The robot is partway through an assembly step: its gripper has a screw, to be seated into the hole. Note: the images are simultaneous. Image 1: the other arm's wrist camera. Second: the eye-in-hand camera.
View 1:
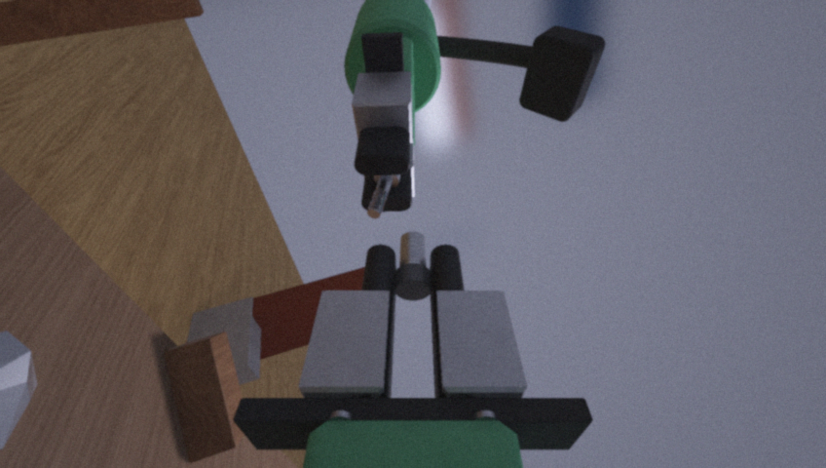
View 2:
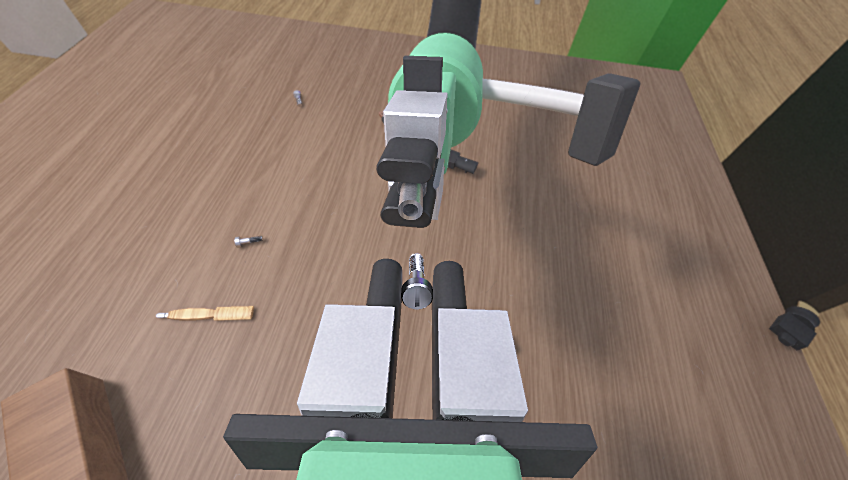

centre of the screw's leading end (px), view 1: [373, 214]
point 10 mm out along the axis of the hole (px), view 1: [412, 221]
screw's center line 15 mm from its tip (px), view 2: [416, 279]
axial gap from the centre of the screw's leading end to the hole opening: 11.9 mm
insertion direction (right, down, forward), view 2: [0.01, -0.63, 0.78]
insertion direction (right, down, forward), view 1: [0.00, 0.74, -0.67]
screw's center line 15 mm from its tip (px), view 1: [382, 189]
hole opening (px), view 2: [410, 210]
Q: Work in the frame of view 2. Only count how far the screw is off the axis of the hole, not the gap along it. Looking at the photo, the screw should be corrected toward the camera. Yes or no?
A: Yes
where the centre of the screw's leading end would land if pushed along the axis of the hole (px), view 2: [417, 241]
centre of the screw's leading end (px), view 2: [416, 259]
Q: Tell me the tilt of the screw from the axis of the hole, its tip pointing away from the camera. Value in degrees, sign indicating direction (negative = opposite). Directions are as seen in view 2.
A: 11
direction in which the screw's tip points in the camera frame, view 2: [-0.03, -0.47, 0.88]
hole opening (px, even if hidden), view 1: [412, 239]
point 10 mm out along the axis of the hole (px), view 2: [409, 224]
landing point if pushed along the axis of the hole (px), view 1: [371, 235]
